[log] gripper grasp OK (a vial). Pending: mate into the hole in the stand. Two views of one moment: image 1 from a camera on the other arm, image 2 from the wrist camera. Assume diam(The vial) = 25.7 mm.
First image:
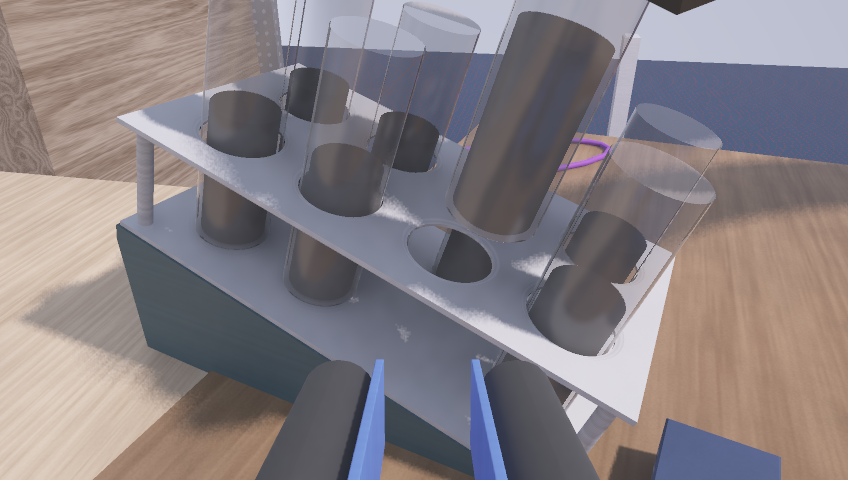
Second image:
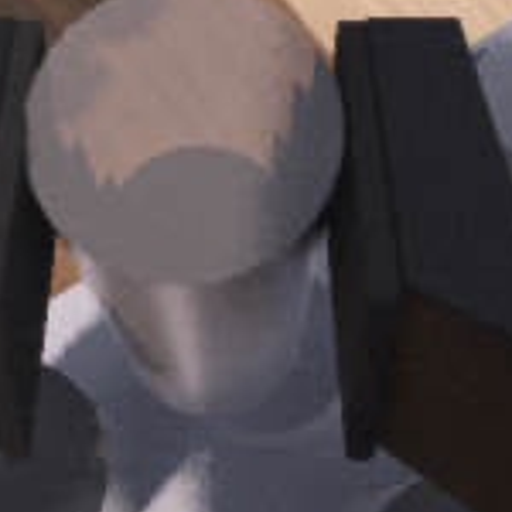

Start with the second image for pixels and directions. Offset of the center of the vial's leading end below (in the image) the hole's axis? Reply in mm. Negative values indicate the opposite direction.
-0.3
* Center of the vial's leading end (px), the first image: [490, 213]
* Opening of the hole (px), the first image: [451, 249]
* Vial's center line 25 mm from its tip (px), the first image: [525, 131]
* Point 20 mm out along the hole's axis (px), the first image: [473, 193]
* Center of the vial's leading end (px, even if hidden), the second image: [212, 324]
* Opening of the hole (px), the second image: [267, 345]
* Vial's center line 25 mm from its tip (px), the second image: [206, 288]
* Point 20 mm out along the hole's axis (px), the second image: [272, 326]
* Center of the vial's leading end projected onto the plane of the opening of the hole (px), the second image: [213, 343]
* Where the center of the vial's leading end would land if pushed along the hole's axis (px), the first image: [466, 269]

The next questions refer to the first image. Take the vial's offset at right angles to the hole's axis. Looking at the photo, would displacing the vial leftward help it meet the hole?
Yes

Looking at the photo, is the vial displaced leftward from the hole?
No
